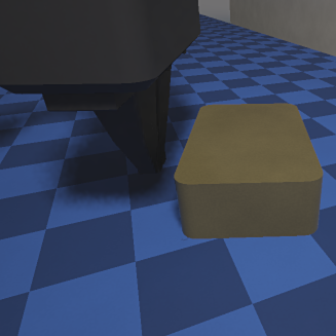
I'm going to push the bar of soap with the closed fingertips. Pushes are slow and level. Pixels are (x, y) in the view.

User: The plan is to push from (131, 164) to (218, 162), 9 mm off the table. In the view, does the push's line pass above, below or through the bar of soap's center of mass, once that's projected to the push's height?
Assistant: Through it

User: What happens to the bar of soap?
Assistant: It slides along with almost no turn.
